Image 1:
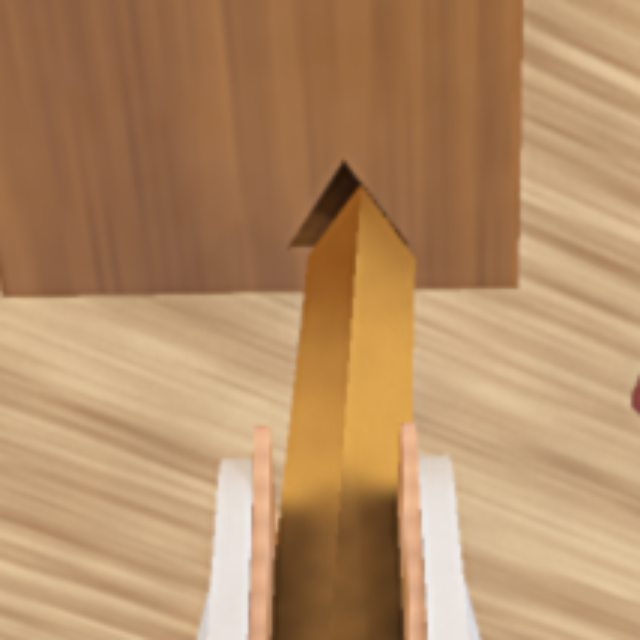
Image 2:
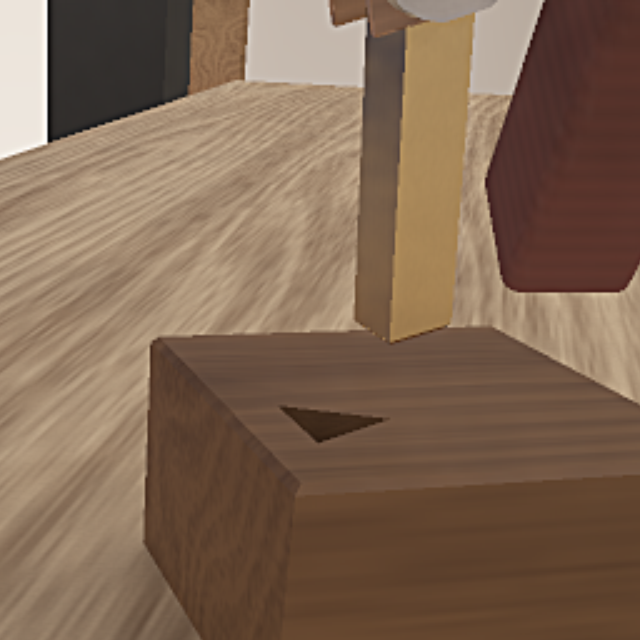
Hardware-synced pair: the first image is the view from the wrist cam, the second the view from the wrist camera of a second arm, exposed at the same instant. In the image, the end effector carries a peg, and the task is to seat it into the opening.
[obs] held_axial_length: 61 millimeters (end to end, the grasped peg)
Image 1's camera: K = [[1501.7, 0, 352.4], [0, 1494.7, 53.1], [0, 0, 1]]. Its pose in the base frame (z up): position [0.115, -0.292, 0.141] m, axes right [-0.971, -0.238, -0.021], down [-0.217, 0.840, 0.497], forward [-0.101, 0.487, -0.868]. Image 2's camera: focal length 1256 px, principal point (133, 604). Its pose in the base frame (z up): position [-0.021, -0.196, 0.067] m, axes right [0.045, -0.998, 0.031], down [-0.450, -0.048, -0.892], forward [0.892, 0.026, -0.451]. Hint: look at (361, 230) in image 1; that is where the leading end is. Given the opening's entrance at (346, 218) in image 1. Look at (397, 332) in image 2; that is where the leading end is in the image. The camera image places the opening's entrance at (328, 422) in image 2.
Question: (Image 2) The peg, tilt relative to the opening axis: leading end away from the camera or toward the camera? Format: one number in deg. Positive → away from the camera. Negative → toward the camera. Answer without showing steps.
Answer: 0
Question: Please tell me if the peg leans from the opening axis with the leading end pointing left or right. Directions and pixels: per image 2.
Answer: right
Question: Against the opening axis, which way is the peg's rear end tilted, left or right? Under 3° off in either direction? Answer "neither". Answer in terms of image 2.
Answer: left
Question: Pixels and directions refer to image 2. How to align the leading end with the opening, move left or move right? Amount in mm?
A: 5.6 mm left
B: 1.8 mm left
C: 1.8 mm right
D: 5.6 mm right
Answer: A
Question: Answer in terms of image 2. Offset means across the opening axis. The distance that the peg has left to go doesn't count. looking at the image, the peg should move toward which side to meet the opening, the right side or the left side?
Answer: the left side
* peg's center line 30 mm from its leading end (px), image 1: (343, 509)
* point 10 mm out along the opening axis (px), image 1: (344, 285)
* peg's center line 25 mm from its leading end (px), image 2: (414, 44)
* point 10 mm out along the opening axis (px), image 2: (339, 321)
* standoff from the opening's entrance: 9.2 mm
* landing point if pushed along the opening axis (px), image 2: (385, 425)
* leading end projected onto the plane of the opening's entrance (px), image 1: (363, 170)
